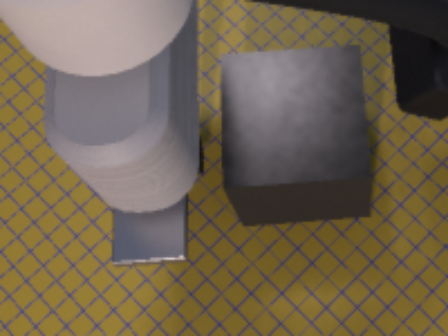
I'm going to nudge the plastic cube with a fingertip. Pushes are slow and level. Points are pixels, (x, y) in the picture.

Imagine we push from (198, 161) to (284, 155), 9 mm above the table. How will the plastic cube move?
It slides along with almost no turn.
